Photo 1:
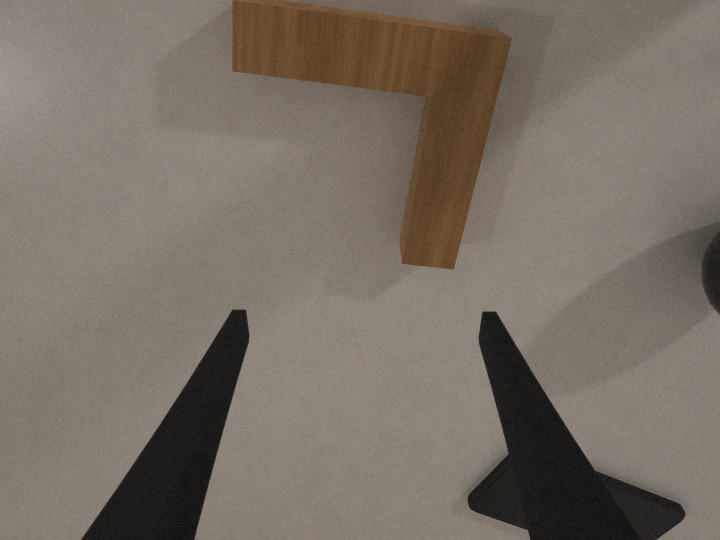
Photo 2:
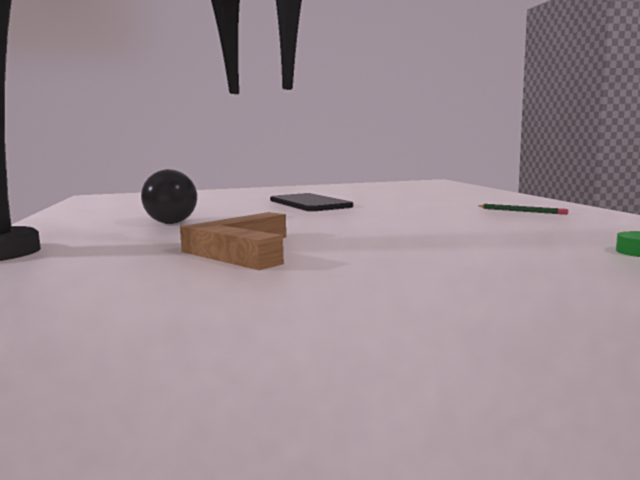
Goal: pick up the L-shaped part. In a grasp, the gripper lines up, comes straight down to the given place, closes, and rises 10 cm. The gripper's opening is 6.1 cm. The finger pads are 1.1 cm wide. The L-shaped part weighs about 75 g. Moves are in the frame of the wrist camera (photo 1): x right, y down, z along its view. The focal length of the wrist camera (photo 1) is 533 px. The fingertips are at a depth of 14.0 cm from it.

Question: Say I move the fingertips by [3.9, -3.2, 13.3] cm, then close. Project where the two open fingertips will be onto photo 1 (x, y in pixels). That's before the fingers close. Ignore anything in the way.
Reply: [379, 234] and [498, 235]

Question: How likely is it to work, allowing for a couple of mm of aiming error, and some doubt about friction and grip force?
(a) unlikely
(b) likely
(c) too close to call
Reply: b
